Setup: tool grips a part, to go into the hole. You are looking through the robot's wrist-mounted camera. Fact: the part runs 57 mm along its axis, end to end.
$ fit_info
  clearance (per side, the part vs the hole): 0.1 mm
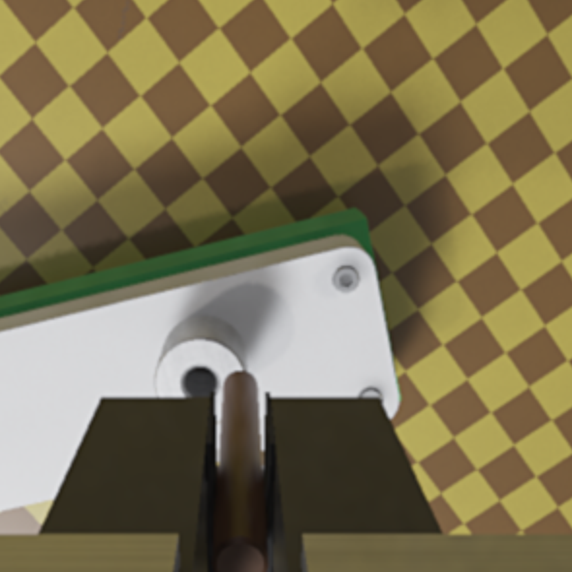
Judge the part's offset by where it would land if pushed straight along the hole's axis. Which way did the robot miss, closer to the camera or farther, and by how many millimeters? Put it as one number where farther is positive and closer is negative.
-3.8 mm
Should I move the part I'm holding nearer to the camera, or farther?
I should move it farther.
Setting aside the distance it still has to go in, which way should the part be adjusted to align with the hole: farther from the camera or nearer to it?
Farther
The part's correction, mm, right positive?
-6.5 mm
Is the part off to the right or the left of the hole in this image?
The right
